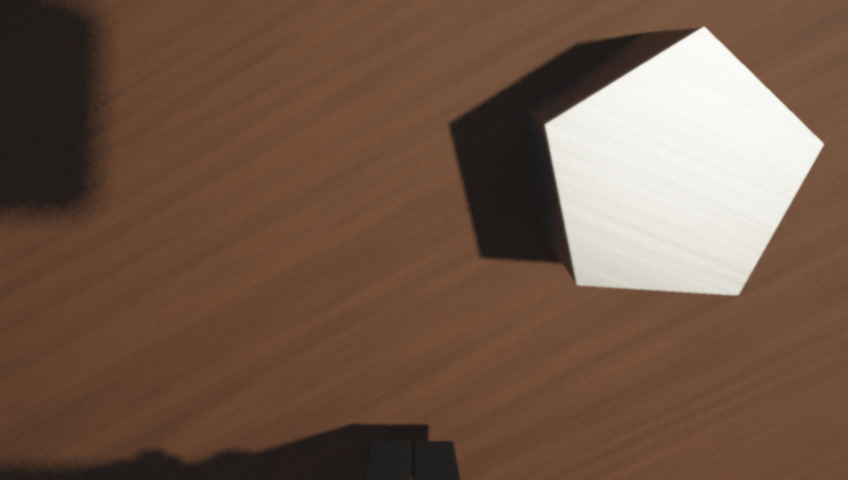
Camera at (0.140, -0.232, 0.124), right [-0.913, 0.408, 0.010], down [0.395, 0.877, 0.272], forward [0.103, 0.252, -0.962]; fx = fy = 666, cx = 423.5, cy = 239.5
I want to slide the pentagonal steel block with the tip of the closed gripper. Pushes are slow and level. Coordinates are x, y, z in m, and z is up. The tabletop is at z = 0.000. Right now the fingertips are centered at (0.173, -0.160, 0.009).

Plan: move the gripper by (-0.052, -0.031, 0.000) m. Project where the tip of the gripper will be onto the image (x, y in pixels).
(605, 221)

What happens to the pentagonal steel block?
It slides along with almost no turn.

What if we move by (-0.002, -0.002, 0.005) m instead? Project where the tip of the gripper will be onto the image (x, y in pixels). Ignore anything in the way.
(418, 469)

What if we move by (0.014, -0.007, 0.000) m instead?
(334, 462)
